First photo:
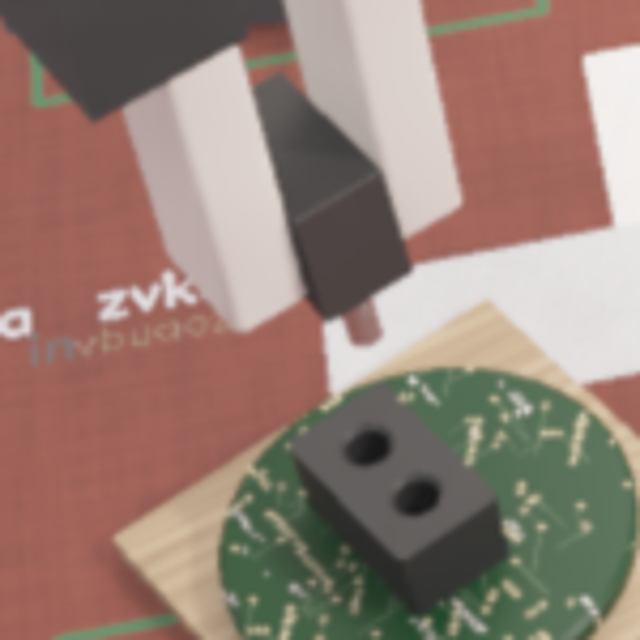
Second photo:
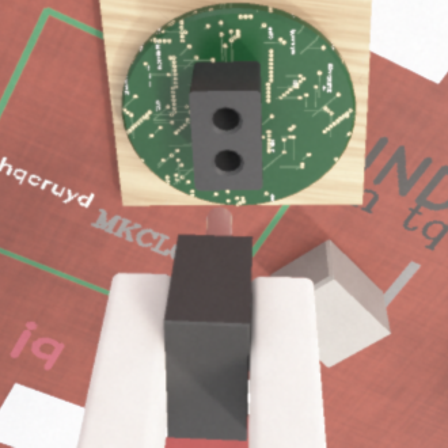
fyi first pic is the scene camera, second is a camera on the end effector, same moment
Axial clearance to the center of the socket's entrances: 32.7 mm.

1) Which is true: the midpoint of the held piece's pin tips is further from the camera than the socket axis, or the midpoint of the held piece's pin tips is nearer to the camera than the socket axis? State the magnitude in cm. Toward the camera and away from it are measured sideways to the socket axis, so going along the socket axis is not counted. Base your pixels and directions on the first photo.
Further, 0.10 cm
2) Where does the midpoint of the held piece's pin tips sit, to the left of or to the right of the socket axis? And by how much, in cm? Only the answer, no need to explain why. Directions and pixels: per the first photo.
Left, 0.04 cm
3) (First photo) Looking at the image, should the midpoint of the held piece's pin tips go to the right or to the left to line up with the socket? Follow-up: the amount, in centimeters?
Right, 0.04 cm
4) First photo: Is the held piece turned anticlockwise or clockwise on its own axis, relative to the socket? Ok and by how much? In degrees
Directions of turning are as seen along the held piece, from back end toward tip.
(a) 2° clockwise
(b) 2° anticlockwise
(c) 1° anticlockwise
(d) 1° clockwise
a
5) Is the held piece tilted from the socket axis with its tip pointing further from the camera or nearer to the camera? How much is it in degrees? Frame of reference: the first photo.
Nearer, 2°
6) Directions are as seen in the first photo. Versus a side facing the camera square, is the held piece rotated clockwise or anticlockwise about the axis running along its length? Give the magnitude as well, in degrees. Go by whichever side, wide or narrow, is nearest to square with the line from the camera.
Anticlockwise, 19°
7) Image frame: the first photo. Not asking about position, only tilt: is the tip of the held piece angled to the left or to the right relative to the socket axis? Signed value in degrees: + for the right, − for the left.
2
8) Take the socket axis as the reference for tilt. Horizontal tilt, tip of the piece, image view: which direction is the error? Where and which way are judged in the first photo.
Right
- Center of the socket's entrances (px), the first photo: (391, 469)
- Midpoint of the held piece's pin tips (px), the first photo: (342, 310)
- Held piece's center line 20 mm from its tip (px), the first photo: (307, 205)
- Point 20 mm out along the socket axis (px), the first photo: (364, 377)
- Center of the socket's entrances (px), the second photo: (226, 142)
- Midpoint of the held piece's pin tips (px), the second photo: (219, 242)
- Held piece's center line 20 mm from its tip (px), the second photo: (212, 326)
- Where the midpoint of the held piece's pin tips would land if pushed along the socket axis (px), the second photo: (226, 138)
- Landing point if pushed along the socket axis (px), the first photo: (386, 465)
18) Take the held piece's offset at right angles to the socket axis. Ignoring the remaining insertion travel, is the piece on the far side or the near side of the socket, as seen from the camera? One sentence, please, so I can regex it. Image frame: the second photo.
It is on the near side.
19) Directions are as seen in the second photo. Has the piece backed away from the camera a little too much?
No
